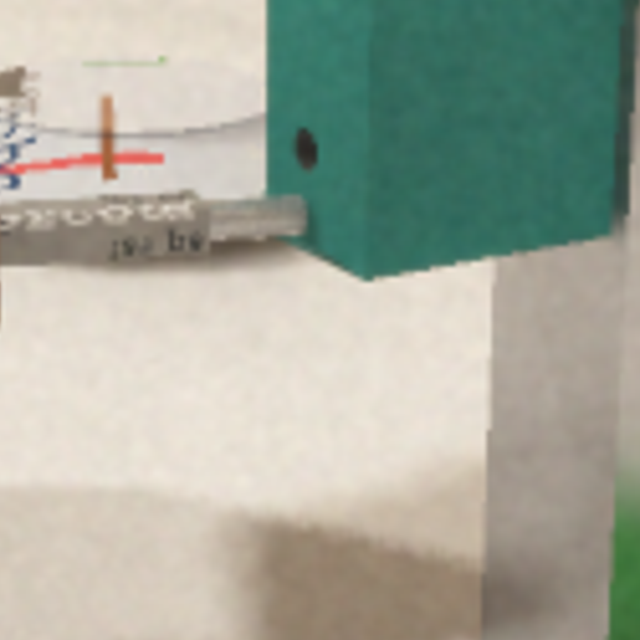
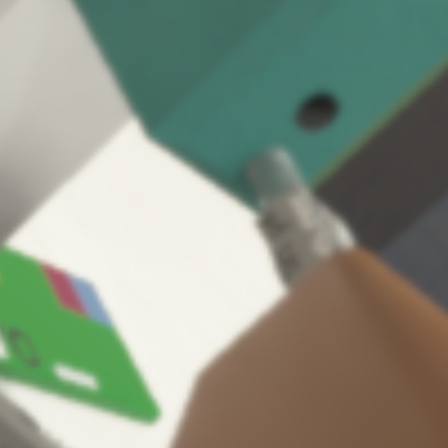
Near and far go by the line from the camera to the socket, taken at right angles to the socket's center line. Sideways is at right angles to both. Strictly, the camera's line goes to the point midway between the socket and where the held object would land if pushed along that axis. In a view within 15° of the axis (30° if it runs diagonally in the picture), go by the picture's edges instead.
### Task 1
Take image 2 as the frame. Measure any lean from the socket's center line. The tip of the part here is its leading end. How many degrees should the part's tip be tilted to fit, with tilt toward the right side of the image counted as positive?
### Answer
-3°
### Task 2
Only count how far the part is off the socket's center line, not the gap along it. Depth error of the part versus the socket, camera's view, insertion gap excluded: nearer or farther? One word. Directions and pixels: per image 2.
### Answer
farther
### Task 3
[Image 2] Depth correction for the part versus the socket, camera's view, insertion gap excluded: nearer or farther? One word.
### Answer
nearer
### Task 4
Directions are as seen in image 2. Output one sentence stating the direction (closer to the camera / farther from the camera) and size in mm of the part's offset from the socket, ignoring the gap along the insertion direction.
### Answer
The part is 1 mm farther from the camera.
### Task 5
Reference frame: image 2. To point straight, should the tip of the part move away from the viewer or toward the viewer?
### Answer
toward
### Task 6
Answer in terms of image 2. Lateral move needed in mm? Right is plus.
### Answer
6 mm
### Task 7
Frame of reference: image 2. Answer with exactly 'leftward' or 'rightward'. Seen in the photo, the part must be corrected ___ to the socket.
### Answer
rightward
